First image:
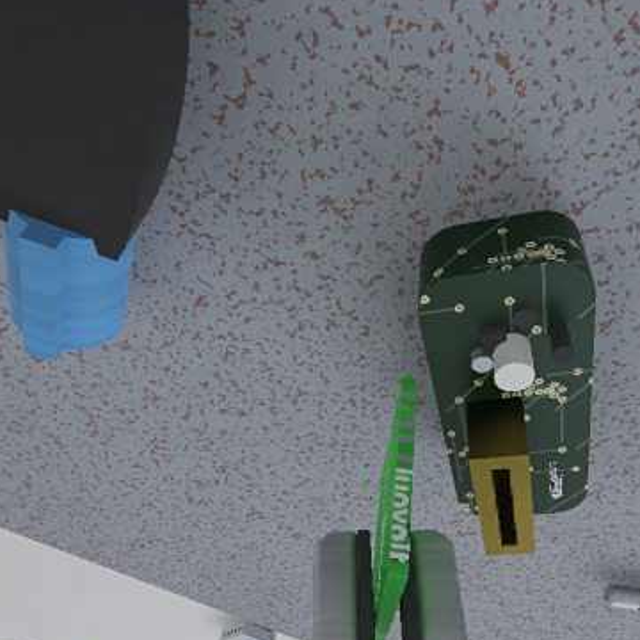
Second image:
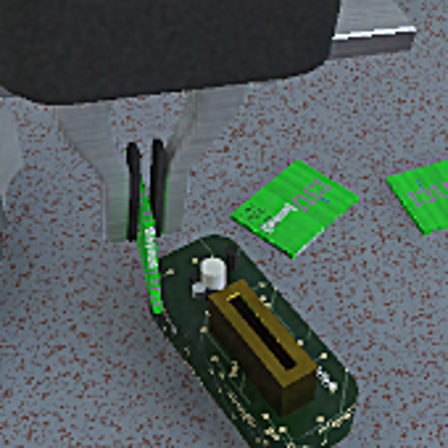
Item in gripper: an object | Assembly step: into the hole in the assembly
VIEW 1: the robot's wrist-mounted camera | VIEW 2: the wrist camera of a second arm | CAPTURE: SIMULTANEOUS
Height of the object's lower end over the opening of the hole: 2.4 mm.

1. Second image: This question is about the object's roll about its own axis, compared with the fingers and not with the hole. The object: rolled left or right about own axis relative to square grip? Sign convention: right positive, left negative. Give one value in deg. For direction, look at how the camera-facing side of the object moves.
-5.6
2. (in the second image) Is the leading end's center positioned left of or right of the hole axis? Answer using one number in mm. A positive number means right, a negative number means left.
-27
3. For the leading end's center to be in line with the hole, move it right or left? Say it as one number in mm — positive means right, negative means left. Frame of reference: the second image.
27
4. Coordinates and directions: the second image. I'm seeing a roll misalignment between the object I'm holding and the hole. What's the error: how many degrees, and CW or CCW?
19.9° CW
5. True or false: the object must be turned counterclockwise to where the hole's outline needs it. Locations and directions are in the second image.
True
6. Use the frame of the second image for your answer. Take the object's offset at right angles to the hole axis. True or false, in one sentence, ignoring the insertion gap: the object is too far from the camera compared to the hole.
True, it is too far from the camera.
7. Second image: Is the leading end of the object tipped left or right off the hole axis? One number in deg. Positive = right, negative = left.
0.6
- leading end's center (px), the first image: (397, 431)
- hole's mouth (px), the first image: (504, 510)
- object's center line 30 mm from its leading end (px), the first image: (384, 607)
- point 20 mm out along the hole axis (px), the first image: (513, 611)
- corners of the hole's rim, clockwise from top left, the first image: (491, 470), (508, 469), (516, 545), (501, 545)
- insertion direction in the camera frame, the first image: [0.09, -0.75, 0.66]
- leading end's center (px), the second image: (148, 275)
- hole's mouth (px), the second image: (262, 330)
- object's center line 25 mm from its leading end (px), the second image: (141, 205)
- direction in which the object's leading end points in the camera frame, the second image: [-0.02, 0.63, 0.78]
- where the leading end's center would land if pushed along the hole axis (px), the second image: (149, 282)
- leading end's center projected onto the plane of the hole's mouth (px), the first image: (398, 420)
